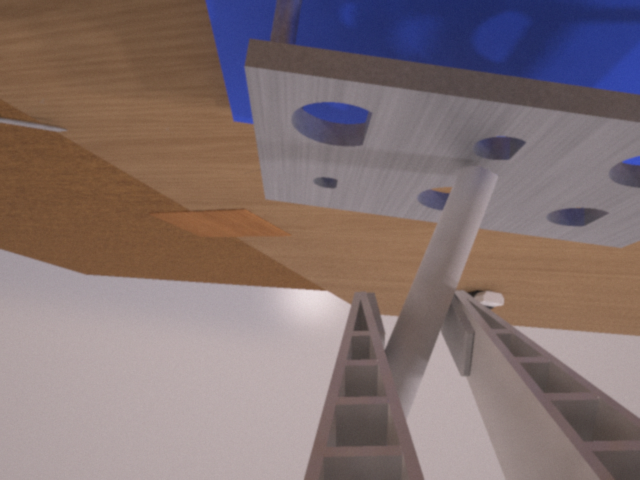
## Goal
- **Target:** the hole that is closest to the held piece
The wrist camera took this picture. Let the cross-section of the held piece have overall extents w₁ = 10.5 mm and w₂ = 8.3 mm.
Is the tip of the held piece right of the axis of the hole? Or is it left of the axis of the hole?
left

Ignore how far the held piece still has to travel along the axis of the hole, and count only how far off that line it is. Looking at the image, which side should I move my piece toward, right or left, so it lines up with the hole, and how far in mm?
Right, 4.2 mm

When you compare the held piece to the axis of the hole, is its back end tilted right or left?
left

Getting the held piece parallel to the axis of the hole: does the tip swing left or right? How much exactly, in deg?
14° left

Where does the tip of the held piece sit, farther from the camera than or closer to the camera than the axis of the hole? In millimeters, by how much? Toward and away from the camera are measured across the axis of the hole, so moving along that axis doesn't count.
11.1 mm farther

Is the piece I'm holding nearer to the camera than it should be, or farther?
It's farther than it should be.

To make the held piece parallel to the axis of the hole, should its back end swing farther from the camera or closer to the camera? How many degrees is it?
16° farther

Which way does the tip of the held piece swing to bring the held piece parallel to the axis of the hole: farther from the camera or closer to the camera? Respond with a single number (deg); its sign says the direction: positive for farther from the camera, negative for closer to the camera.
-16
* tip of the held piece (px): [480, 180]
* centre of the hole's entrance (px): [500, 148]
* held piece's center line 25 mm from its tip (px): [445, 268]
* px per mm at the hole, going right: 4.8
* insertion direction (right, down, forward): [0.12, -0.96, 0.25]
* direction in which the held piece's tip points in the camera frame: [0.42, -0.81, 0.41]
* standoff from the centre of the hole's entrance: 2.9 mm
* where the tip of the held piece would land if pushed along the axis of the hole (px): [480, 168]
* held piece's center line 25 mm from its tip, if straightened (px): [474, 283]
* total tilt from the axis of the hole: 21°
